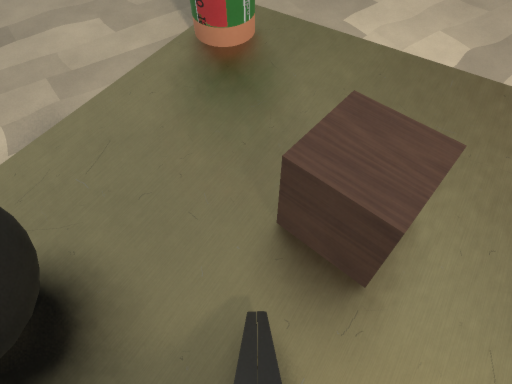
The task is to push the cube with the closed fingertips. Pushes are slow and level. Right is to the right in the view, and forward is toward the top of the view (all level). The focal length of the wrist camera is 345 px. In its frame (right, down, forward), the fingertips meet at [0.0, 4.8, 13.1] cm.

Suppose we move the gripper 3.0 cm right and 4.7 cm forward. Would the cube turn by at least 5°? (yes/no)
yes

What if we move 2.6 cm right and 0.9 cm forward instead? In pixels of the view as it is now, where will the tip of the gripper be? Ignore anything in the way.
[322, 295]
